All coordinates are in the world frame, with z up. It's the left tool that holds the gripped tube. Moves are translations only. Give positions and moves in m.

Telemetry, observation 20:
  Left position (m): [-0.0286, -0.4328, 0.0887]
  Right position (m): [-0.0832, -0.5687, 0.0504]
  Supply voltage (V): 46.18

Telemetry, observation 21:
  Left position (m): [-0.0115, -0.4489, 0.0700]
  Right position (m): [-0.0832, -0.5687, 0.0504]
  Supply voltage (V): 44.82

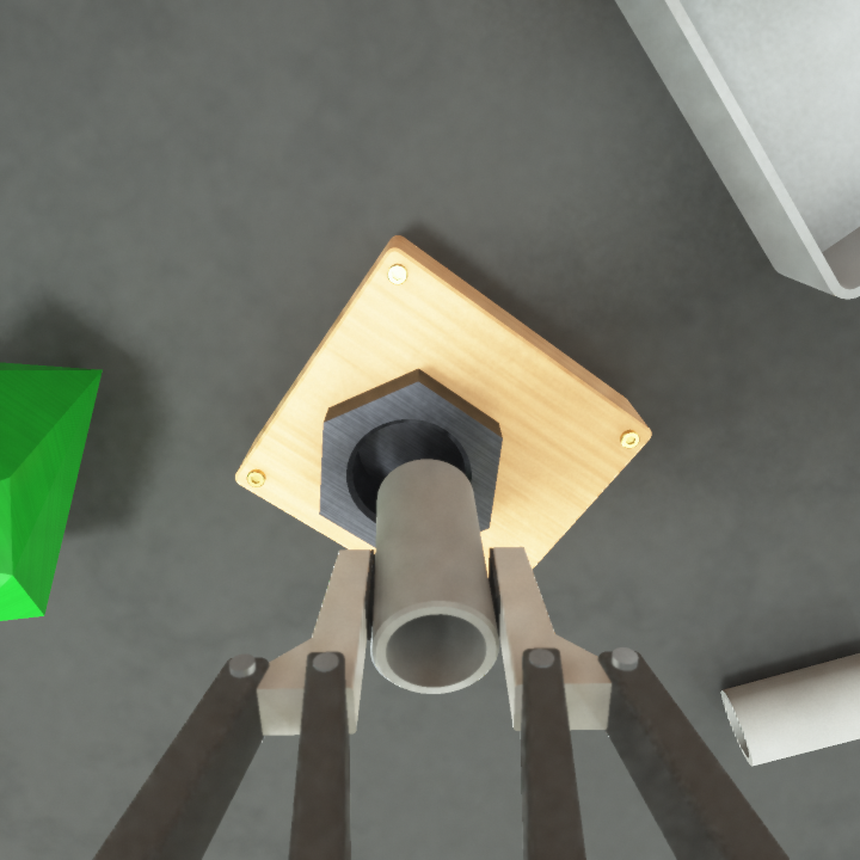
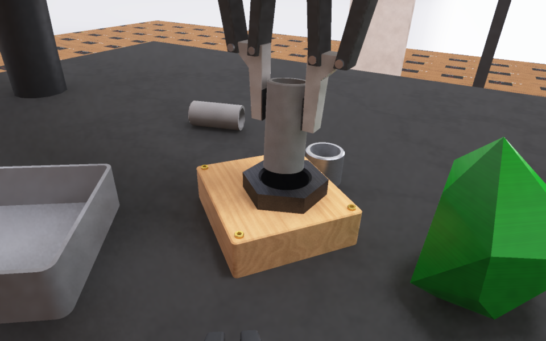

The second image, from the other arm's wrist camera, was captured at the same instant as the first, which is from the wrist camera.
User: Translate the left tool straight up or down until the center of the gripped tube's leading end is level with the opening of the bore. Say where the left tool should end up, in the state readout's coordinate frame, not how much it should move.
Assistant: [-0.0115, -0.4489, 0.0667]
